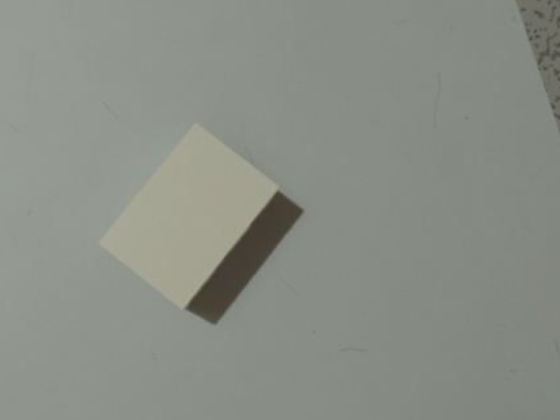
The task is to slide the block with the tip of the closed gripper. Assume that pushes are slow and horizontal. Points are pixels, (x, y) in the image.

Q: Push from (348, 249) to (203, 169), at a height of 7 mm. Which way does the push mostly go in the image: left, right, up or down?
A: left

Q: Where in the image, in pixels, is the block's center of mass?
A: (190, 218)

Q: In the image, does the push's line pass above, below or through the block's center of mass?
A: Above it

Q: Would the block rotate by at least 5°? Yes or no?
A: Yes
